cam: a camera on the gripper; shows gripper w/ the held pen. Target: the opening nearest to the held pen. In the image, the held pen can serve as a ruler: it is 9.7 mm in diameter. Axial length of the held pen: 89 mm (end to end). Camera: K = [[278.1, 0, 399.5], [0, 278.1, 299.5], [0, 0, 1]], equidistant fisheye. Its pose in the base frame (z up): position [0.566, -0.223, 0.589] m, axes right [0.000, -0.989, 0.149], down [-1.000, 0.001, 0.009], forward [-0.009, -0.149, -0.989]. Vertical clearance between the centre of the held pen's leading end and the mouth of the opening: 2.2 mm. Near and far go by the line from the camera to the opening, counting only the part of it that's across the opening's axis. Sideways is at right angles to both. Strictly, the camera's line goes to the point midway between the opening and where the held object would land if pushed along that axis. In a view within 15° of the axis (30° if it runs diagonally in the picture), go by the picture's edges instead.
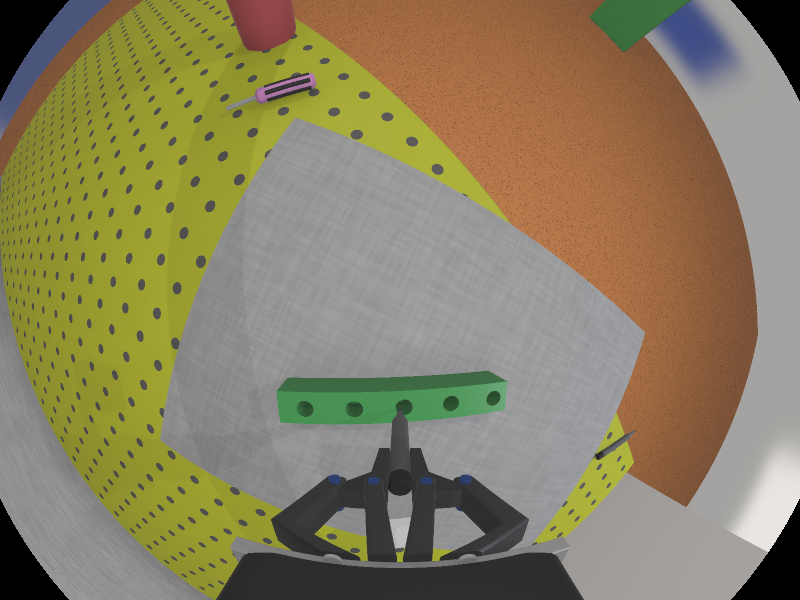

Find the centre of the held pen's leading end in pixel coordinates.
(399,408)

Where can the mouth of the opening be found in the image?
(404,407)

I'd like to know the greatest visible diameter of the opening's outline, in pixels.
18 px

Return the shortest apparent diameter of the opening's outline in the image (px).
16 px

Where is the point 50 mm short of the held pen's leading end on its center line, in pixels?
(399,443)

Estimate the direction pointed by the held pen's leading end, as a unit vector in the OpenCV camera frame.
[0.00, 0.00, 1.00]

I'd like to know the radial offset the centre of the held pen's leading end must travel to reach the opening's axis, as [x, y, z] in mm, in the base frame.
[-0.2, -3.2, 0.0]

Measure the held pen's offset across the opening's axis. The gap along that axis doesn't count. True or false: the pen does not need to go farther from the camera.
False

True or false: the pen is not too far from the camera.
True

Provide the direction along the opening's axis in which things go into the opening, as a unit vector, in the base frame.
[0.00, 0.00, -1.00]

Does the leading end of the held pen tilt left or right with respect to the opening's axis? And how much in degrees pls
right, 8°

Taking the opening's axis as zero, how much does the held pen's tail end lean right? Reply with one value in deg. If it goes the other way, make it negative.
-8

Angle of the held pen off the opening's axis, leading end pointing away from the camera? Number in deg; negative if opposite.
3

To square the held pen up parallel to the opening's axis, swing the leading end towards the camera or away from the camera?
towards

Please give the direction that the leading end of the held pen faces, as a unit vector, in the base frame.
[-0.01, -0.15, -0.99]

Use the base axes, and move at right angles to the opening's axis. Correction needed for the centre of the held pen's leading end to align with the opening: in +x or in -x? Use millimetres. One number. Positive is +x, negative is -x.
0

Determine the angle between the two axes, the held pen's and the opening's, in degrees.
9°
